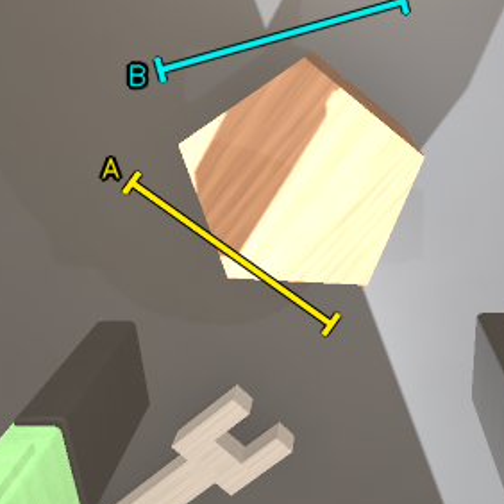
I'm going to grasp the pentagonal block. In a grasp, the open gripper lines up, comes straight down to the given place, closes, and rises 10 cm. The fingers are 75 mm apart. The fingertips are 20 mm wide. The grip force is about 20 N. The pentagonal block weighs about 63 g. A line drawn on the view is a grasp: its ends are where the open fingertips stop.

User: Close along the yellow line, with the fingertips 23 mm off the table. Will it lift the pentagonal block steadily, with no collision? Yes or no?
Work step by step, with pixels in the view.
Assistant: Open fingertips: (131, 182) and (331, 324)
Way in: clear.
The fingers overlap it by 20 mm from their tips.
They meet a corner or a slope.
That's too steep for friction to hold.
Answer: No
